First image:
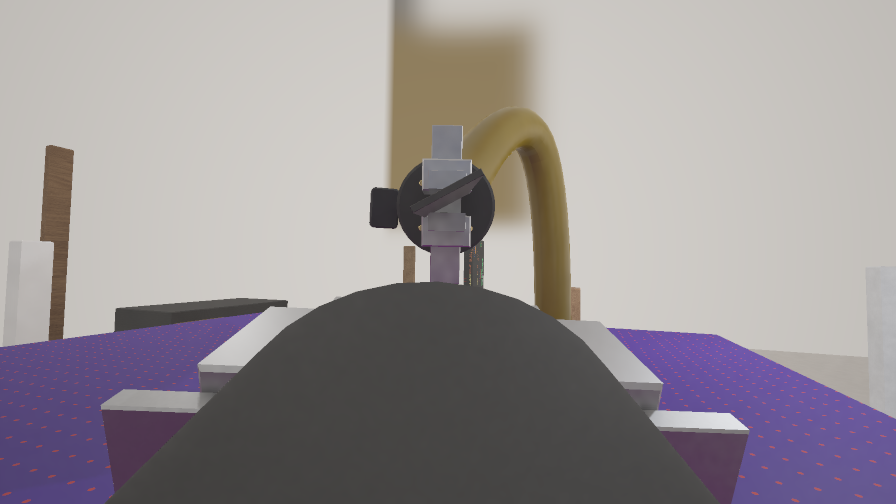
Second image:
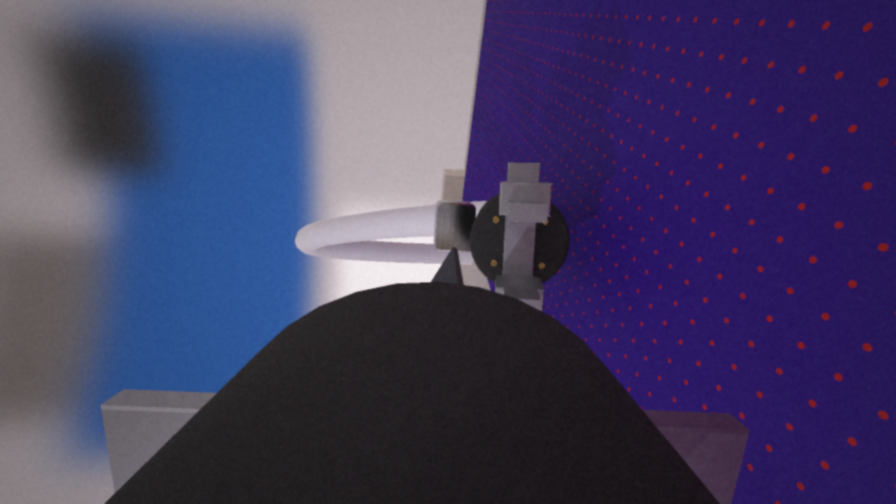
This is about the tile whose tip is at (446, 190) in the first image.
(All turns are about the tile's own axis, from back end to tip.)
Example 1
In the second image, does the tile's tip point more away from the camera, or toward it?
away

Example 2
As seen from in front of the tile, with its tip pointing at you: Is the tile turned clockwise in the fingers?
no
